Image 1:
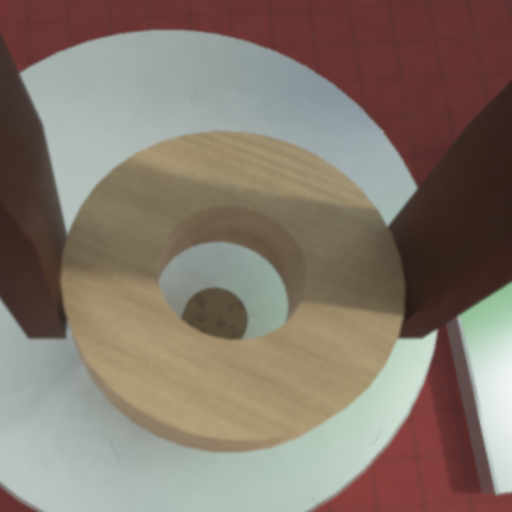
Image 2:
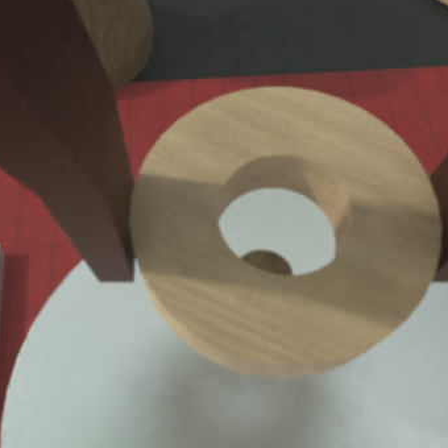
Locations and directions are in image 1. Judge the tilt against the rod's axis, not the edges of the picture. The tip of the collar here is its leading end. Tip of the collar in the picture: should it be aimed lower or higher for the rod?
higher

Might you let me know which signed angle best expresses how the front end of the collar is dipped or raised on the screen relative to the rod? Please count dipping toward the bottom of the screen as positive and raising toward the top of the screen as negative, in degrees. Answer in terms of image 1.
+9°

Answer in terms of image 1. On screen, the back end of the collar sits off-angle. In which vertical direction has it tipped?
Up

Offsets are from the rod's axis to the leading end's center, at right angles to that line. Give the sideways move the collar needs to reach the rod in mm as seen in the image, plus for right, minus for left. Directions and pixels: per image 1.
+1 mm
